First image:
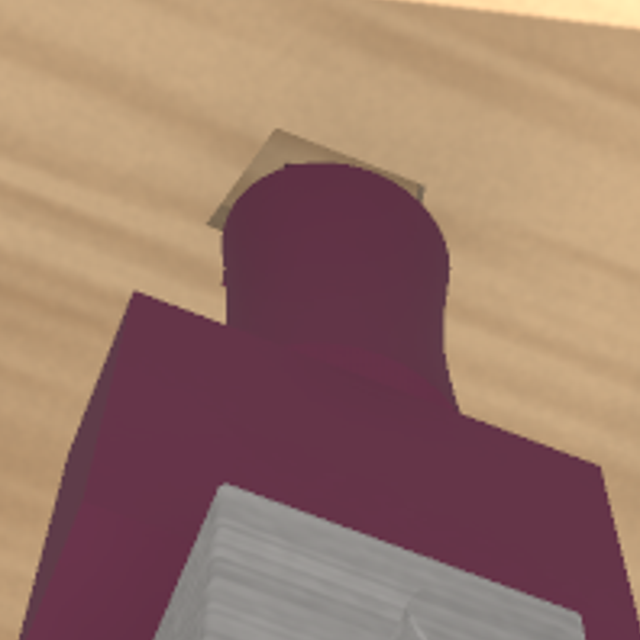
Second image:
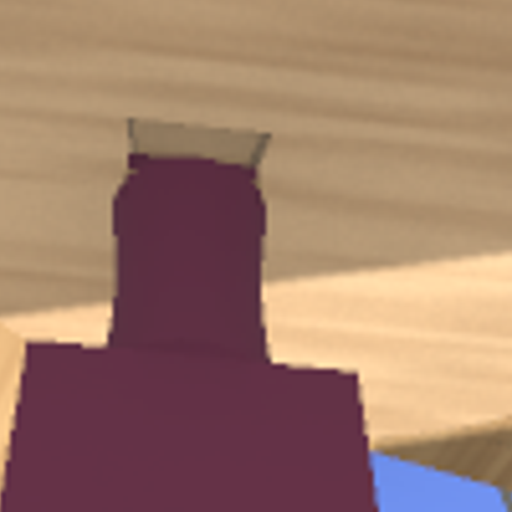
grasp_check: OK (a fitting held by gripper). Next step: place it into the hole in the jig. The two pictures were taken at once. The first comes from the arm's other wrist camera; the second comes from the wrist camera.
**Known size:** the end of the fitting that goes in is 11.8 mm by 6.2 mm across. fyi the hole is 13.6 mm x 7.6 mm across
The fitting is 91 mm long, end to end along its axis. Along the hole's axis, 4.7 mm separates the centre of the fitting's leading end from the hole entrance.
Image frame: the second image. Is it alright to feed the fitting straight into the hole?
Yes. It's lined up and straight, so slide it straight in.
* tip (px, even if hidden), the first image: [336, 230]
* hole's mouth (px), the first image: [328, 210]
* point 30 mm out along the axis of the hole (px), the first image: [324, 391]
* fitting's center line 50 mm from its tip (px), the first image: [333, 606]
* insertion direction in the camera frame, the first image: [0.01, -0.38, 0.93]
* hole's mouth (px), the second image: [194, 163]
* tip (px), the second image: [189, 188]
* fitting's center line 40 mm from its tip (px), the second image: [186, 449]
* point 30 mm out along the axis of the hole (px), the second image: [193, 331]
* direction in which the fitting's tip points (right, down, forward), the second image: [0.00, -0.57, 0.82]
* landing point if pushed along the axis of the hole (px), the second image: [190, 166]
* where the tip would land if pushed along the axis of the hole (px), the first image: [336, 207]
